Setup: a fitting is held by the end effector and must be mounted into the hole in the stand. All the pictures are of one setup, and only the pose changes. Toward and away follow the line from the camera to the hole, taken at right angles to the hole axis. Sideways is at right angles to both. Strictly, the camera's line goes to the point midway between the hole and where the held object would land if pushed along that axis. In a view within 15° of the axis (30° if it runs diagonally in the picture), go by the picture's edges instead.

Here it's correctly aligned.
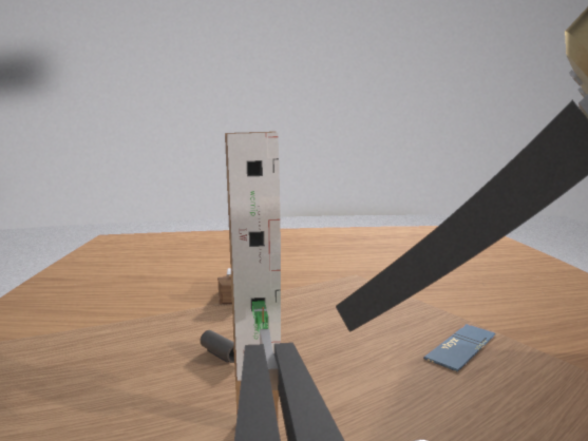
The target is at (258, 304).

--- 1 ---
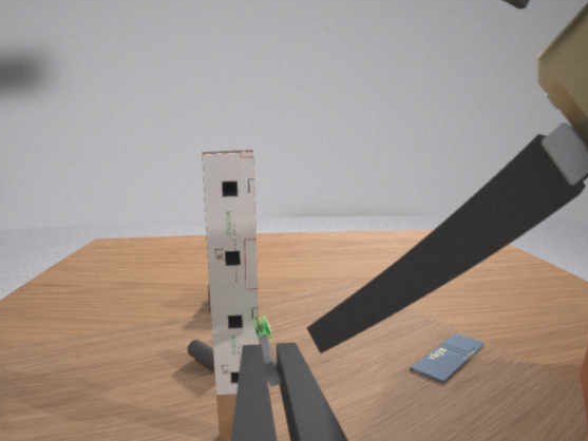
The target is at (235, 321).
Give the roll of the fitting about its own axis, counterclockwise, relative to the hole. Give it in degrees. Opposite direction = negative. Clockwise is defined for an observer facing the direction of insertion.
20
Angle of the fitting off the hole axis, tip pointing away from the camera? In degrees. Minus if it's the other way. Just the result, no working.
9
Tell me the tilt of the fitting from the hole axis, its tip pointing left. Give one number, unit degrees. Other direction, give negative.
-1
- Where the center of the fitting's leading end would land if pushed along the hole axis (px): (261, 319)
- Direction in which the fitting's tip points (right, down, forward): [0.03, -0.10, 0.99]
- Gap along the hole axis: 4 mm

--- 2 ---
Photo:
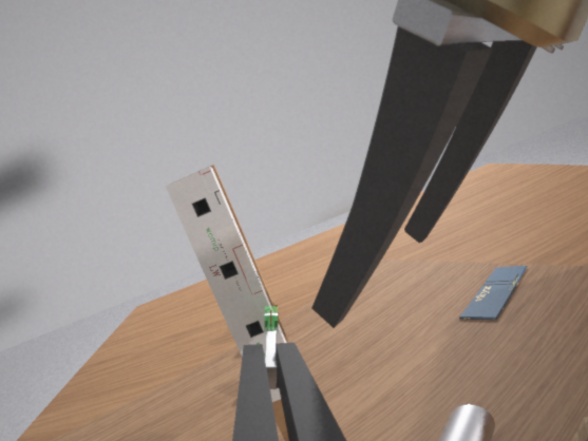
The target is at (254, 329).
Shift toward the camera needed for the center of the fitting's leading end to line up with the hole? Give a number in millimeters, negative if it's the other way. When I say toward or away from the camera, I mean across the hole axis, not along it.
-8
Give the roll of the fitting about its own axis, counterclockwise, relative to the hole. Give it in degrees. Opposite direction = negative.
-21
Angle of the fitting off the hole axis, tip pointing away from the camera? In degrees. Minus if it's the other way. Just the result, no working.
-1
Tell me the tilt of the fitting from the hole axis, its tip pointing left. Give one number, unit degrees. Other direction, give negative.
-4
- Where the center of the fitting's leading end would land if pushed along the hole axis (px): (270, 309)
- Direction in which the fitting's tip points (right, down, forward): [0.10, -0.20, 0.97]
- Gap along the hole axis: 3 mm

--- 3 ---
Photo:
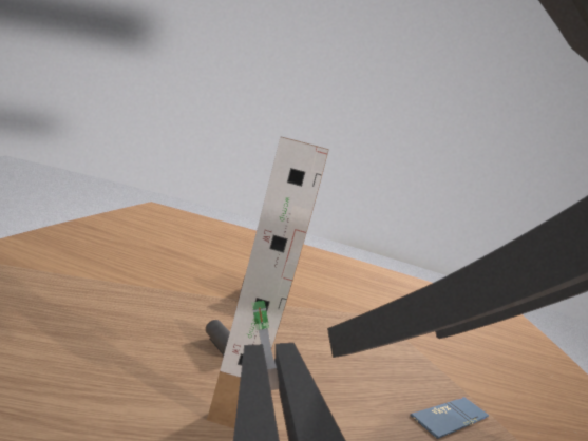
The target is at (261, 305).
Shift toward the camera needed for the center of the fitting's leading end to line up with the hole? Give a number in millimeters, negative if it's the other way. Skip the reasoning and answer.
-2
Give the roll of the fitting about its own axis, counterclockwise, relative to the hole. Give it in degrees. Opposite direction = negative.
24
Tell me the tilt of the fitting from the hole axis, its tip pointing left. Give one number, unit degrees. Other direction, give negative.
11
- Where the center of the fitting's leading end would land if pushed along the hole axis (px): (260, 302)
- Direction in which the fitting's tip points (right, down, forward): [0.00, -0.25, 0.97]
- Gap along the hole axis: 6 mm

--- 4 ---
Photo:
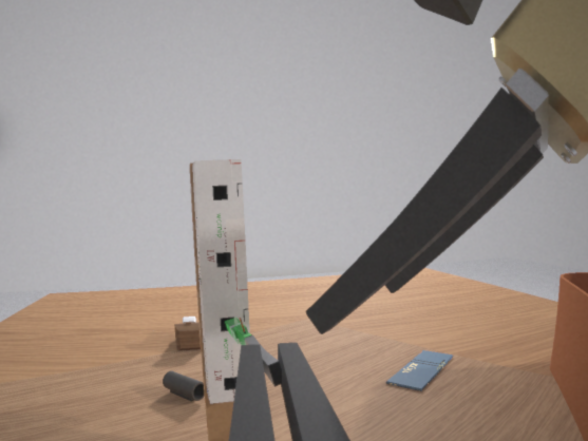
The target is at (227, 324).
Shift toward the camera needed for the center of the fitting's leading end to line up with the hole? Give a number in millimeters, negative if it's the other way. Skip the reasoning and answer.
-1
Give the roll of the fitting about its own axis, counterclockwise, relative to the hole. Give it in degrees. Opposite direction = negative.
14
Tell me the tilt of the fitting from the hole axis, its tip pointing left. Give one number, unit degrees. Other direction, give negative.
4
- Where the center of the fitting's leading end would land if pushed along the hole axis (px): (230, 320)
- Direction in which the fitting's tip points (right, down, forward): [-0.21, -0.09, 0.97]
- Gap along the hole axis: 7 mm

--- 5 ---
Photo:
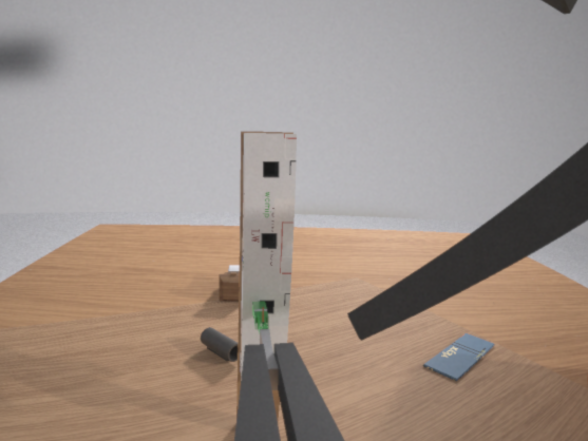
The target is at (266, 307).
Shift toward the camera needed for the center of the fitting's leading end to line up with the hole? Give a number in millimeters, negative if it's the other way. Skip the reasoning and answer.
-1
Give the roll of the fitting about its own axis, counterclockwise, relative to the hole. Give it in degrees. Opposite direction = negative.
3
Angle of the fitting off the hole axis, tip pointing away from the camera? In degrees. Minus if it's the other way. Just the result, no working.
1
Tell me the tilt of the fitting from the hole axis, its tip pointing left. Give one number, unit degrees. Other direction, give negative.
0
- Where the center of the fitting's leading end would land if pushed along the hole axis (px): (258, 306)
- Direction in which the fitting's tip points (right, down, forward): [0.00, -0.25, 0.97]
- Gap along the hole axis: 0 mm

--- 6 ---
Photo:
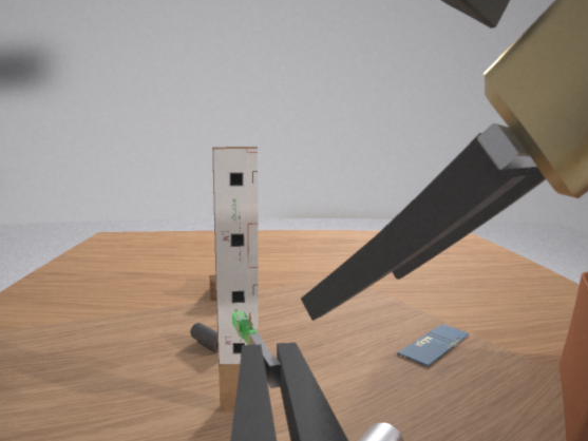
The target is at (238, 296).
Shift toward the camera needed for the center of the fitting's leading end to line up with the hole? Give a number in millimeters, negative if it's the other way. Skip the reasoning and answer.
-2
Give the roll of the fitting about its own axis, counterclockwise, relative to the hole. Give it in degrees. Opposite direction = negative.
1
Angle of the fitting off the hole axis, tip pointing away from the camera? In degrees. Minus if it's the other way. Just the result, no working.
5
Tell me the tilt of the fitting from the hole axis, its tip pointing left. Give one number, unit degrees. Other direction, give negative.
10
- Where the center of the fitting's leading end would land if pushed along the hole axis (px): (236, 293)
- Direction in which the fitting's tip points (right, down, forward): [-0.17, -0.16, 0.97]
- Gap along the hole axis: 29 mm

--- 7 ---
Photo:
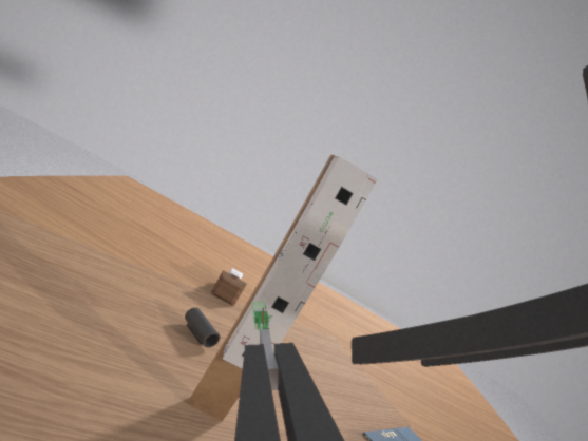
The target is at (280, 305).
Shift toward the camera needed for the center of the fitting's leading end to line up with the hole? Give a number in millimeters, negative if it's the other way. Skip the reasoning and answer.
-5
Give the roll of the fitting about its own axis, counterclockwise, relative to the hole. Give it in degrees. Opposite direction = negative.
30
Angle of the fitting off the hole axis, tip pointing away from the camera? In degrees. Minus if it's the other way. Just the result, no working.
-3
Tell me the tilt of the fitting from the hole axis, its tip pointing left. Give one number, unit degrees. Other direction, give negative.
5
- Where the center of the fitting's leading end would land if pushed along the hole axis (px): (259, 295)
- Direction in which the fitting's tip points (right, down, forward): [0.00, -0.25, 0.97]
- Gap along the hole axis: 15 mm
